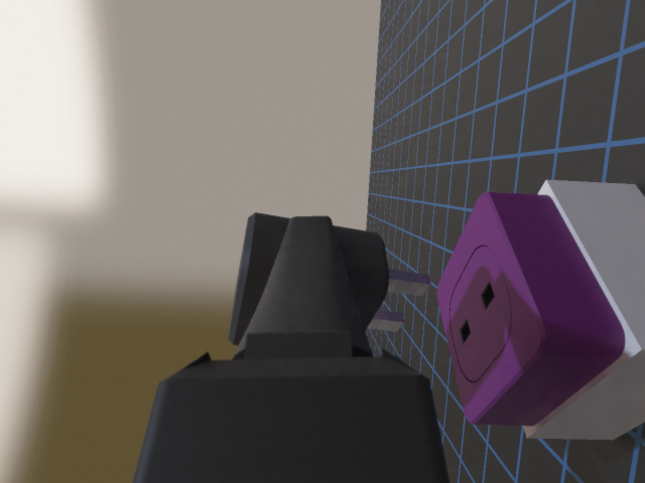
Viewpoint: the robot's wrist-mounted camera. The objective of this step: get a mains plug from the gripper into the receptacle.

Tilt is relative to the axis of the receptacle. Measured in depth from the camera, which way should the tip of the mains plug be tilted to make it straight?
Toward the camera
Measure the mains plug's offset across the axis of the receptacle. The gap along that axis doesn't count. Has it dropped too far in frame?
No
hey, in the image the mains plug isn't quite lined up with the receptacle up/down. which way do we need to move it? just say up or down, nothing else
down
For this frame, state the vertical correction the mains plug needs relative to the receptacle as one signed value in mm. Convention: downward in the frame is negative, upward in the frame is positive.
-2.4 mm
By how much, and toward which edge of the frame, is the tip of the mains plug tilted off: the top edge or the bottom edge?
5° toward the bottom edge
